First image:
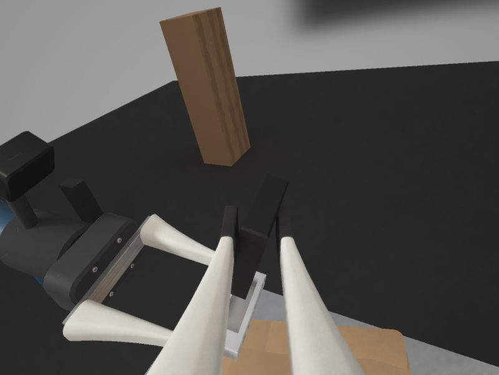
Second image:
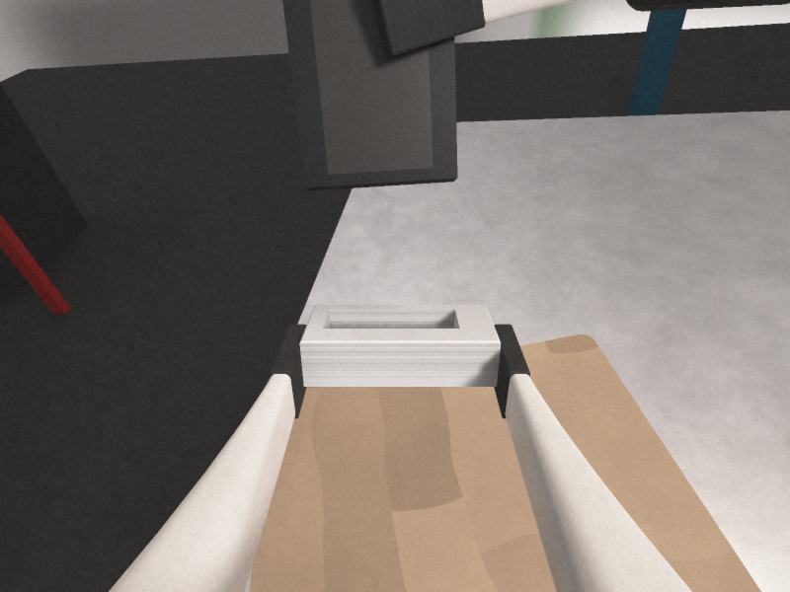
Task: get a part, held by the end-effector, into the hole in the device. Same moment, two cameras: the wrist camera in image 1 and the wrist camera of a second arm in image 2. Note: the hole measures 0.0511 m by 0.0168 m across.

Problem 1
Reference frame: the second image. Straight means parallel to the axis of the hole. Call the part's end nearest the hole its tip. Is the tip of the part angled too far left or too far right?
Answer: Too far right

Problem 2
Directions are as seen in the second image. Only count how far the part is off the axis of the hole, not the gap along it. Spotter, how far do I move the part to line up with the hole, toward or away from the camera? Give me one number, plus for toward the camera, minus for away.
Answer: +1.5 mm

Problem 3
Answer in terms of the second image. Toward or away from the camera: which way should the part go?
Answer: Toward the camera

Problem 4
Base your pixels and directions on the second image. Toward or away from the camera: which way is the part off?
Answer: Away from the camera

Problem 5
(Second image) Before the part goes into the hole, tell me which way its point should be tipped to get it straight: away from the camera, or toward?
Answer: Away

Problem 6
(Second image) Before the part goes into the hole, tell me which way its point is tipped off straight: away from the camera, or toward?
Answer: Toward

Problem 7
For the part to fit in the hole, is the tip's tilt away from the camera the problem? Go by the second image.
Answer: No

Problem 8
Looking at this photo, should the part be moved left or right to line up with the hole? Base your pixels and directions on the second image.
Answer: It should be moved right.

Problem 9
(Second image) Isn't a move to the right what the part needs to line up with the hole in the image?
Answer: Yes

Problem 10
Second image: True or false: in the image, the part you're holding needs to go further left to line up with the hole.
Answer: False
